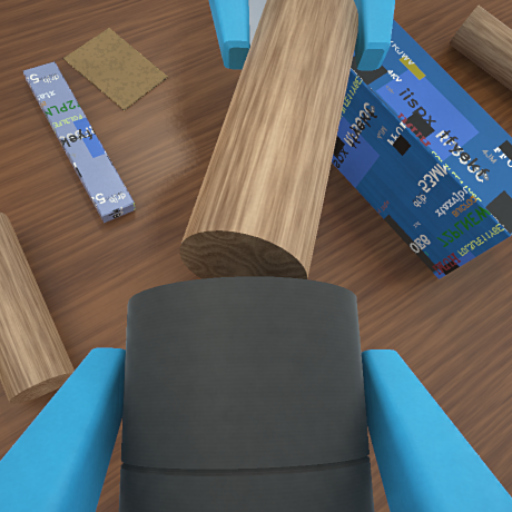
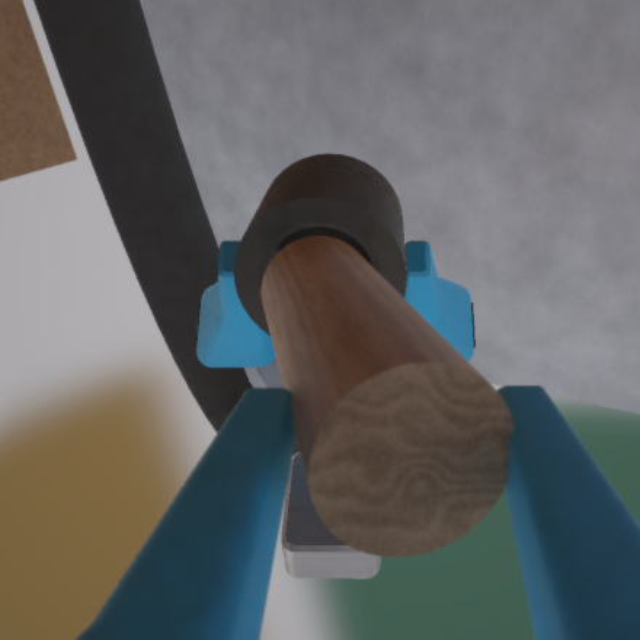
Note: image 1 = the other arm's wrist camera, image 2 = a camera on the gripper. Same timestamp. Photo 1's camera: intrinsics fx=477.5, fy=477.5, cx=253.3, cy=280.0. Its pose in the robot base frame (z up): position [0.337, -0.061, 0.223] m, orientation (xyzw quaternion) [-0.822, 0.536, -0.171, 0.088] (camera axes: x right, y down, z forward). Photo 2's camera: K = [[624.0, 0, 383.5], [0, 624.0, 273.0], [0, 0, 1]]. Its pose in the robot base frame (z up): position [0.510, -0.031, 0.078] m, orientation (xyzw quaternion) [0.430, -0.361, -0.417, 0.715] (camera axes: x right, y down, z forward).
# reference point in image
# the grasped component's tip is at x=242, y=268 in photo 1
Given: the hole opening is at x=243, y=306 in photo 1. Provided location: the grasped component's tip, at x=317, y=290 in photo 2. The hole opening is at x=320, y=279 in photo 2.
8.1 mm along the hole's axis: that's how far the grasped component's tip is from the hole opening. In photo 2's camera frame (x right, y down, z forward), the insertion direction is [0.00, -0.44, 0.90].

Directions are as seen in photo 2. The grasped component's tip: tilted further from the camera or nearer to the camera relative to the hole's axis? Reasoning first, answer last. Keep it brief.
Tip at x=317, y=290
50 mm back along its center line: x=364, y=372
If it were straight, that would be at x=287, y=429
The difference has a component of 59.9 px nearer to the camera
At about 4.88 px/mm, that's 59.9 / 4.88 = 12.3 mm
Its back end leans asin(12.3 / 50) = 14° that way, so its tip points further from the camera
=> further
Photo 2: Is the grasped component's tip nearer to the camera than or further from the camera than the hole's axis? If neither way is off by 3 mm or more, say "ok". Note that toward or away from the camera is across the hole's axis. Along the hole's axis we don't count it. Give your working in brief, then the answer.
Photo 2: tip at x=317, y=290, hole at x=320, y=279
Photo 1: tip at x=242, y=268, hole at x=243, y=306
Let g be the gap along the axis, d the offset away from photo 2's camera, and s the offset to the right in photo 2
s ≈ -0.2 mm
In photo 2 it looks 2.6 mm out along the axis: 0.46 g + 0.89 d = 2.6
In photo 1 it looks 7.7 mm out along the axis: 0.98 g + 0.2 d + 0.04 s = 7.7
Solving: g = 8.1 mm, d = -1.3 mm
=> ok
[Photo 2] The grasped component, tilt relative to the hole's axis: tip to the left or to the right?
left
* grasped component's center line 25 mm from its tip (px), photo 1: x=269, y=173
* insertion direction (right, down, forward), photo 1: [0.03, 0.97, -0.26]
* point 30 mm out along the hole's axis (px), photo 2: x=306, y=344
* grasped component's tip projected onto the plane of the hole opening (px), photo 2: x=320, y=275
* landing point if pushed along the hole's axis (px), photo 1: x=243, y=307
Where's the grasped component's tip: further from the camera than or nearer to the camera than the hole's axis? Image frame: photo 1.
further
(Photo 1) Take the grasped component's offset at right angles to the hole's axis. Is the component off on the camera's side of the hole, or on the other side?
the other side
